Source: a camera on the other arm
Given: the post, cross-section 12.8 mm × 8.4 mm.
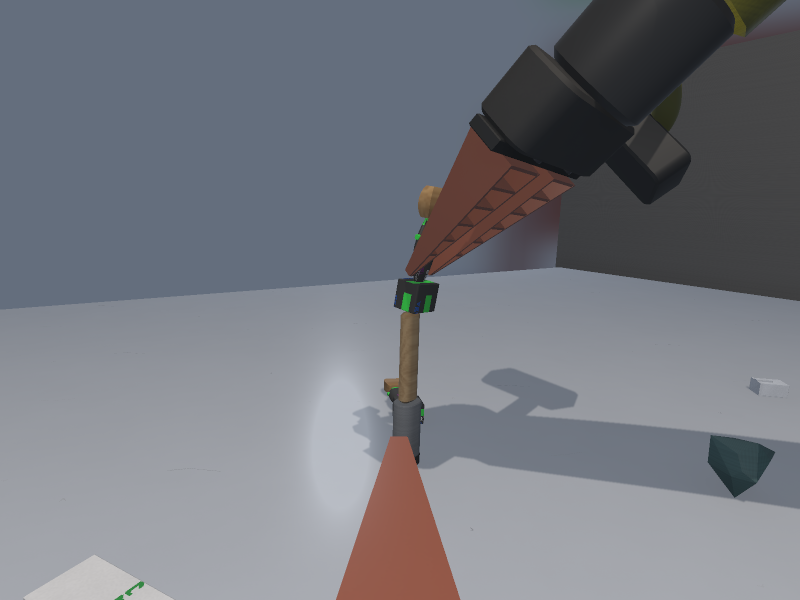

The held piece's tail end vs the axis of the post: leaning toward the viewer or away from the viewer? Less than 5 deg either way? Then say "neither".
neither
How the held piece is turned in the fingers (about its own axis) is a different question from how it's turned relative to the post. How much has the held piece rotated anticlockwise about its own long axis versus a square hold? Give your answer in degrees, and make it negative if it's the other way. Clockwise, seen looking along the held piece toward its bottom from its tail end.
0
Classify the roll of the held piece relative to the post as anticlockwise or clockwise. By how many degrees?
0 deg
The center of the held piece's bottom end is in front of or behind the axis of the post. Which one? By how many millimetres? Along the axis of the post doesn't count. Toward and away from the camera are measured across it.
Hard to tell from this view: probably between 11 mm in front and 1 mm behind. I'd look again from closer, or from another side.
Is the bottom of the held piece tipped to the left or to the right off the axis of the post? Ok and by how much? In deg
left, 8 deg
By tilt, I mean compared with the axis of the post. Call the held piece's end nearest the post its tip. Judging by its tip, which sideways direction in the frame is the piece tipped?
Left
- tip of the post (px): (410, 311)
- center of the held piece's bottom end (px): (414, 309)
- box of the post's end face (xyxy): [403, 310, 416, 313]
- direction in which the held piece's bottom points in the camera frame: [-0.17, 0.96, 0.21]
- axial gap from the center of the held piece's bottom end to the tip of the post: 2 mm
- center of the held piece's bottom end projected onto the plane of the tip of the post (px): (413, 312)
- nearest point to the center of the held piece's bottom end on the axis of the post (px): (410, 308)
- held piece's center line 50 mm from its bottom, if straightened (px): (416, 221)
